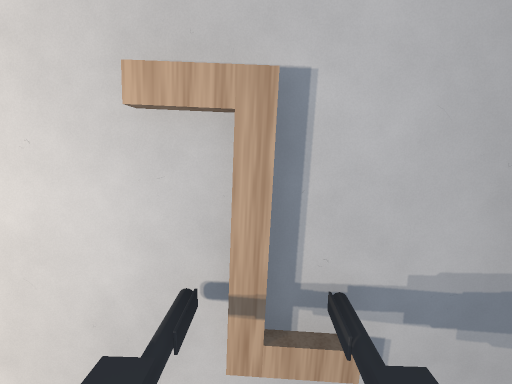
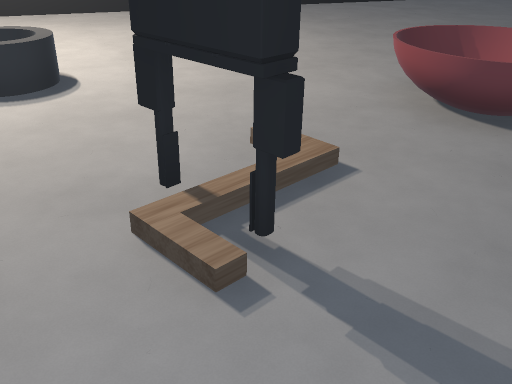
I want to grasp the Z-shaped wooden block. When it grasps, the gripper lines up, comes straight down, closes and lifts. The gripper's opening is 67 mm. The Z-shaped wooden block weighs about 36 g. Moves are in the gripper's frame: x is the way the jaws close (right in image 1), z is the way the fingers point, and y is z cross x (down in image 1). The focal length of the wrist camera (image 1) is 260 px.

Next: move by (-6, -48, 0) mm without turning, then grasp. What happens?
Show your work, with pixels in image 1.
Open fingertips: (182, 207) and (319, 209)
Their height above the table: 7 mm
Way in: clear.
The fingers overlap it by 5 mm from their tips.
Width at the pads: 18 mm
Once gripped, the pads press on it head-on.
Weight: about 36 g
Center of mass: (250, 231), 12 mm horizontally from the middle of where it's gripped
The pads can hold that.
Answer: It's held firmly, and lifts cleanly.
